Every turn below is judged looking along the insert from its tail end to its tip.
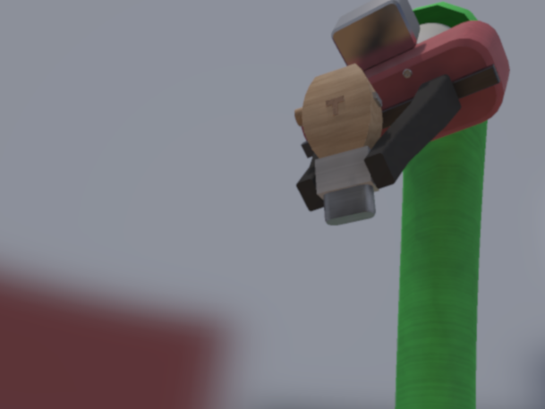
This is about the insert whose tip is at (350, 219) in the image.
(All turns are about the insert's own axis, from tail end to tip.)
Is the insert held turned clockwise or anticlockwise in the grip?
Anticlockwise
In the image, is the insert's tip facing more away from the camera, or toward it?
Toward
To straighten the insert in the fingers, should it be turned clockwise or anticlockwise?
Clockwise
